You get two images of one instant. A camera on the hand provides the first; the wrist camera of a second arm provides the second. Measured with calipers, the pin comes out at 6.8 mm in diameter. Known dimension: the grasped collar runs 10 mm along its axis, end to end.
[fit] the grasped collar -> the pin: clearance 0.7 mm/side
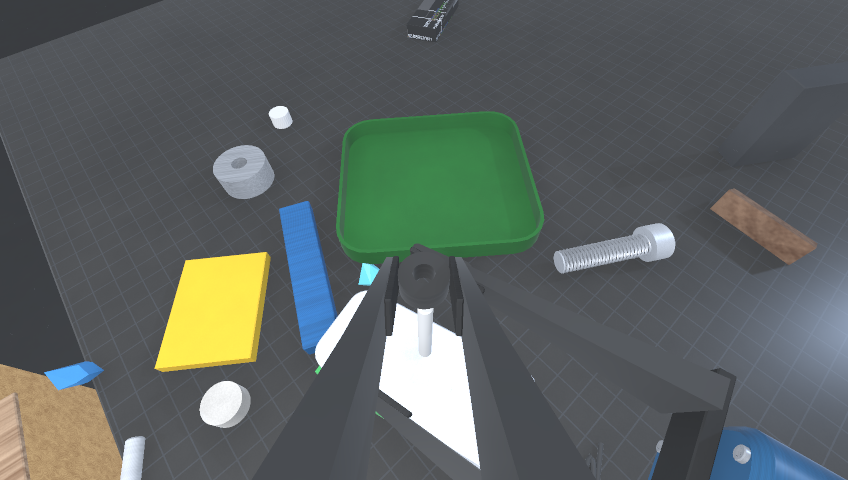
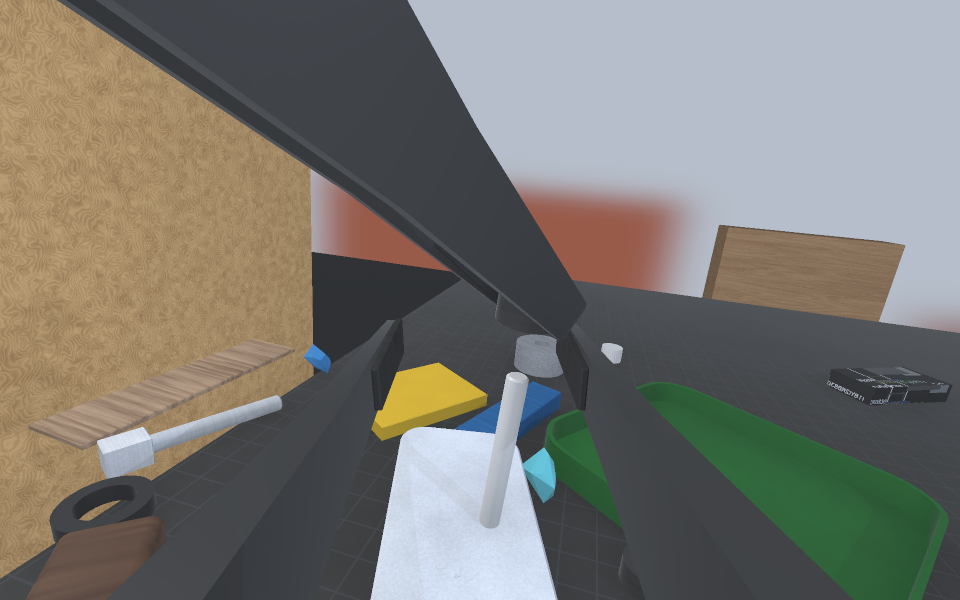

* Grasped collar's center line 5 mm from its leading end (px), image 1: (423, 280)
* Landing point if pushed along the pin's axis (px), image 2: (516, 375)
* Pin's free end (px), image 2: (517, 375)
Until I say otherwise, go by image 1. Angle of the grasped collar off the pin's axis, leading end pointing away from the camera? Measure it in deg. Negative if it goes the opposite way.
0
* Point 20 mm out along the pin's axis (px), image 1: (425, 282)
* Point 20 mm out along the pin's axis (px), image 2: (530, 312)
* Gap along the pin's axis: 16.5 mm
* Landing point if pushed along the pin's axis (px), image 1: (423, 306)
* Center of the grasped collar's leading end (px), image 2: (527, 323)
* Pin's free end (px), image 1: (425, 306)
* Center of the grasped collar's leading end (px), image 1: (423, 286)
